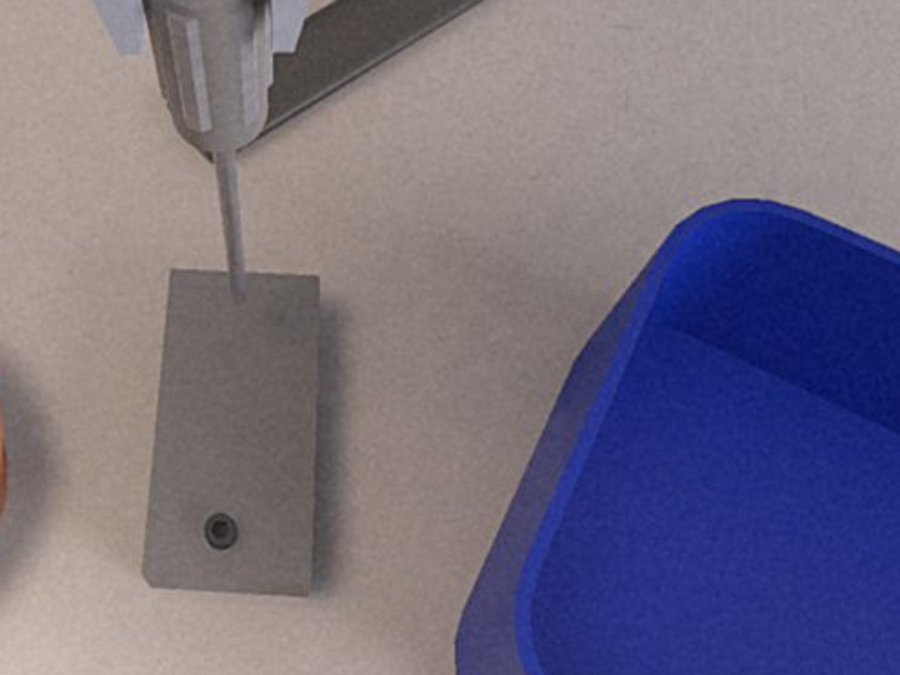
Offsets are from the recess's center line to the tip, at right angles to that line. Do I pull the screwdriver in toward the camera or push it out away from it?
Pull it in toward the camera, 41.2 mm.
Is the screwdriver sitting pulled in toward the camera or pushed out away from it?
Pushed out away from the camera, 41.2 mm.
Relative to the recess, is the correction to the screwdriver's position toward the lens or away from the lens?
Toward the lens
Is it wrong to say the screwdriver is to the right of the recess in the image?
No
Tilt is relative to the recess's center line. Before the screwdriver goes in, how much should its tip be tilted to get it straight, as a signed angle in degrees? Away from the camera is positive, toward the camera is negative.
-4°
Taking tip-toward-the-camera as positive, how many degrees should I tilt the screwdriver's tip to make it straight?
4 degrees
